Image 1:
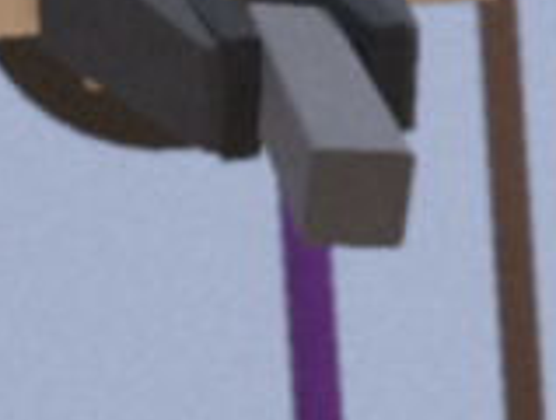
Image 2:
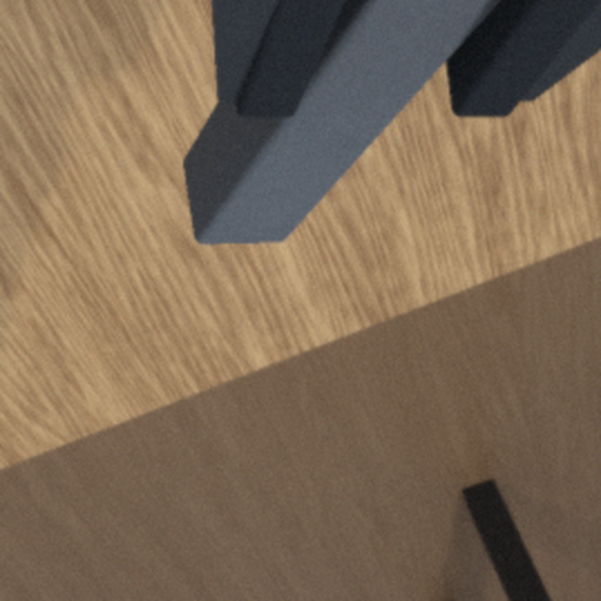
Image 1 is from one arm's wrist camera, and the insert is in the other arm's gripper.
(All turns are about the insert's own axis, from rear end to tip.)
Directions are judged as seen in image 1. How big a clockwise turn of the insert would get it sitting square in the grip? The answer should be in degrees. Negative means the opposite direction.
-6
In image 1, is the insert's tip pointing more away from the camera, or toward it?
toward
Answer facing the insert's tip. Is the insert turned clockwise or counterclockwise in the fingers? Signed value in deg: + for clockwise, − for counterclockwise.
6
